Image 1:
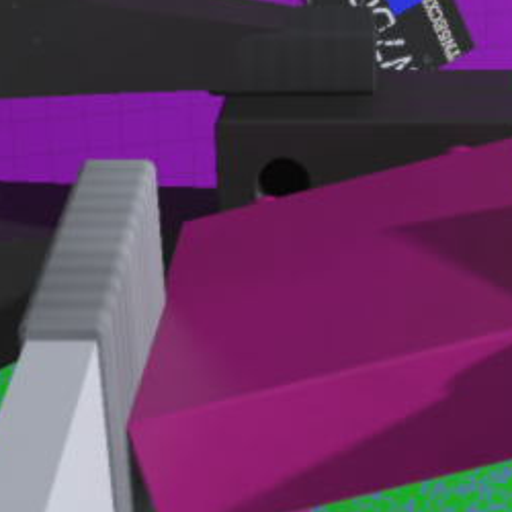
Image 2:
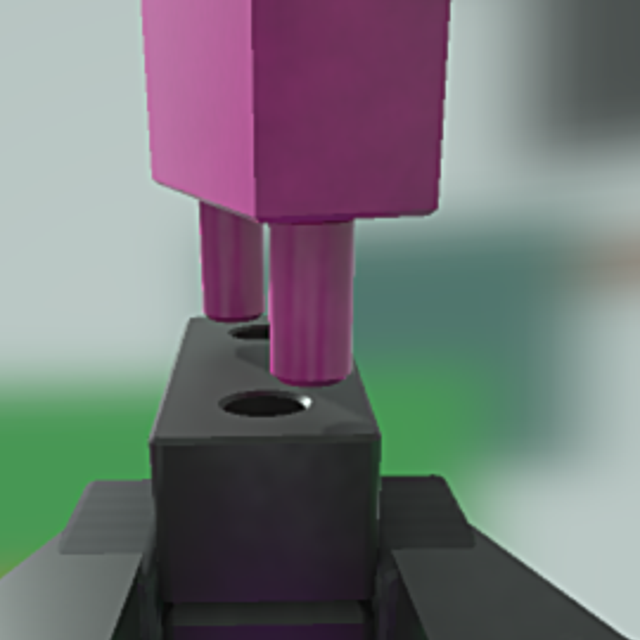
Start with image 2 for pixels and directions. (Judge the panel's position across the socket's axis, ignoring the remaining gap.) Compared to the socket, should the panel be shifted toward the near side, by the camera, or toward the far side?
Toward the far side, 2 mm.
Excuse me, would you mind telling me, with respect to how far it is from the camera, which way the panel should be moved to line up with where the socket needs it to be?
Farther from the camera
